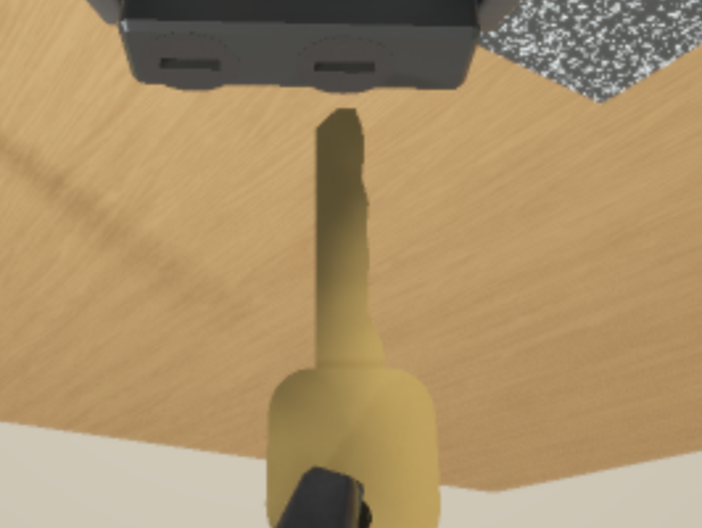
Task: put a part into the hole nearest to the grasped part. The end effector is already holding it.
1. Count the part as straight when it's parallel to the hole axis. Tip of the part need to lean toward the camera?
No

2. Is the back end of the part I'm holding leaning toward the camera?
No.
